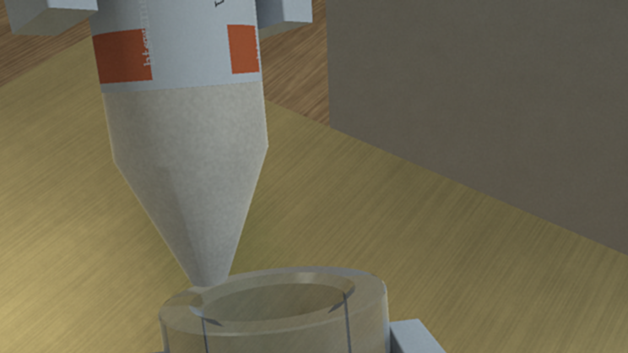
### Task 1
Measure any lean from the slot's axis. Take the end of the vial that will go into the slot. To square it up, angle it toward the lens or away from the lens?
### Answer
Toward the lens

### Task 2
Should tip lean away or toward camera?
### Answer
toward

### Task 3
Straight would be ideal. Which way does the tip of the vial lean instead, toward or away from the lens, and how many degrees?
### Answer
Away from the lens, 6°

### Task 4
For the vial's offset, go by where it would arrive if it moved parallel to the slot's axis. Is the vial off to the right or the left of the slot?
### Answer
It's off to the left.

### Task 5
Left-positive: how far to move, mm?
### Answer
-12.2 mm

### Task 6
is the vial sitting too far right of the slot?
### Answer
no
